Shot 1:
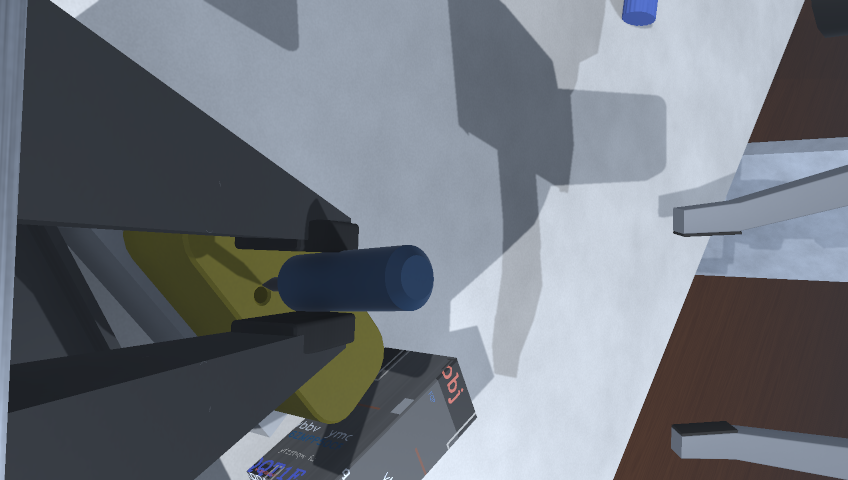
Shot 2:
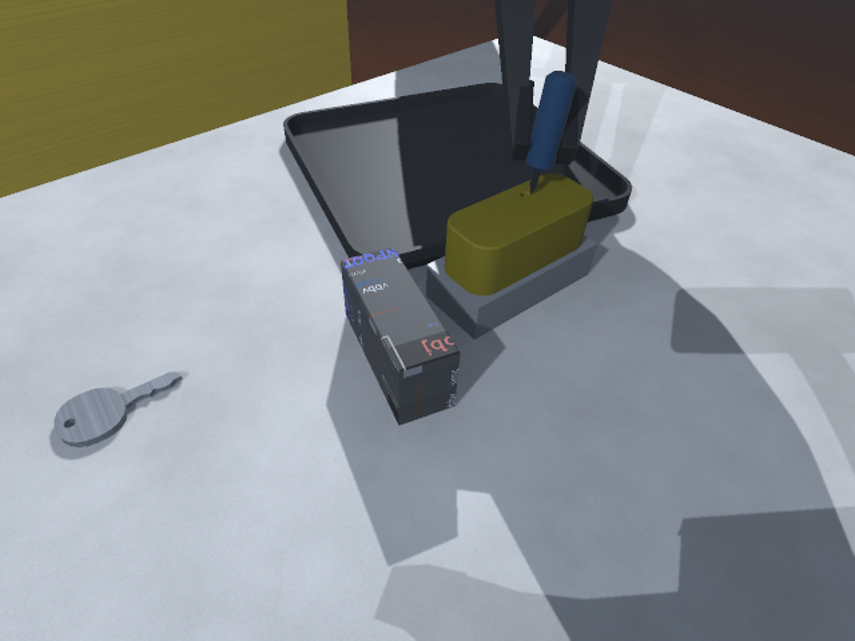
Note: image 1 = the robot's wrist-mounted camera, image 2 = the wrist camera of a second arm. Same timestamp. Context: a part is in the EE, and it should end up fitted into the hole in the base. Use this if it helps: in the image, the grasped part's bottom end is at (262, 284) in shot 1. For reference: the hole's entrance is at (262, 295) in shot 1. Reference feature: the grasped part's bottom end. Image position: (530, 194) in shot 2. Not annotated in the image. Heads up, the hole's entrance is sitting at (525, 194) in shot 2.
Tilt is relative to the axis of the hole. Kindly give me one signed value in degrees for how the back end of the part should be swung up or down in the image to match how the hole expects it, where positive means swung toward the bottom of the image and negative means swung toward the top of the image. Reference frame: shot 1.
+4°

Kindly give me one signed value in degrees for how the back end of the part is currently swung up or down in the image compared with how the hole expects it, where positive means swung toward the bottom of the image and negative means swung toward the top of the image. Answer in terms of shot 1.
-4°

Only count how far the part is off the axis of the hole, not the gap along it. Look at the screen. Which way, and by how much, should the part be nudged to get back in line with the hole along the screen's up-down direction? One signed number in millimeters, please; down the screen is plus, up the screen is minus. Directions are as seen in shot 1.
+2.2 mm

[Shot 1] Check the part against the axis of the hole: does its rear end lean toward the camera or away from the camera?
Toward

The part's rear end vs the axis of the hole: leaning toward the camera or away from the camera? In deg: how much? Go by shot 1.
Toward, 5°
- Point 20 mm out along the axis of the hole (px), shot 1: (321, 301)
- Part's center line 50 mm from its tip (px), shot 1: (414, 277)
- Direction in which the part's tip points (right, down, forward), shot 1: [-0.69, 0.07, 0.72]
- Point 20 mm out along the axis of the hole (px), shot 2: (533, 152)
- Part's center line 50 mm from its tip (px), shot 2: (562, 76)
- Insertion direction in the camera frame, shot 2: [-0.03, 0.71, 0.71]
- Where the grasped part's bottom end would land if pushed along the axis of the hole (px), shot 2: (530, 194)
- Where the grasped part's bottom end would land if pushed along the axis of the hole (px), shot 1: (262, 284)
